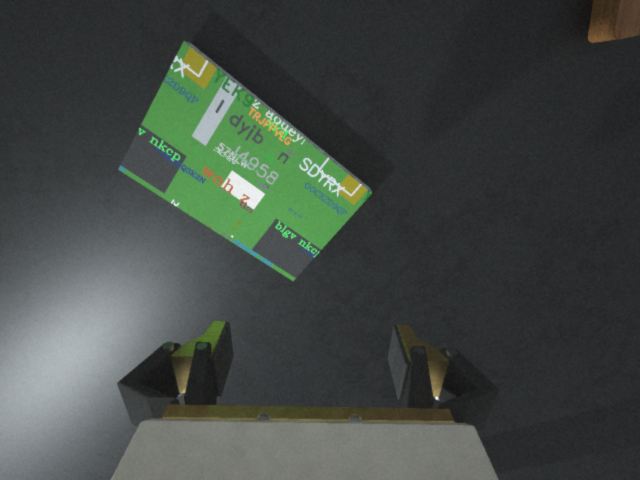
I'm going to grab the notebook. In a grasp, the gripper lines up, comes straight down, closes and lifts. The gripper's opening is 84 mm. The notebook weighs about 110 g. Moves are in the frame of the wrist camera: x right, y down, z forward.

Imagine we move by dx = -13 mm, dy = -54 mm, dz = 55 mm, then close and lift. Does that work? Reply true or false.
false

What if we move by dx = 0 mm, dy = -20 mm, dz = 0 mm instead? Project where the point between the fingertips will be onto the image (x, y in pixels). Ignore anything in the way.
(311, 303)

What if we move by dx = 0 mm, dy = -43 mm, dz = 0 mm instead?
(311, 260)

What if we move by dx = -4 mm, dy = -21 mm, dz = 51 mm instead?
(308, 287)

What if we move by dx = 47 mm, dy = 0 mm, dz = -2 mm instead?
(401, 341)

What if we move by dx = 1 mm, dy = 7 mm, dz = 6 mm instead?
(313, 349)

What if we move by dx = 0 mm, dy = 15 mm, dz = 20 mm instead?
(312, 355)

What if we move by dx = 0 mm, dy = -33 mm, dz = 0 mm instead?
(311, 279)

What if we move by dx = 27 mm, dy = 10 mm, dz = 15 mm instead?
(358, 350)
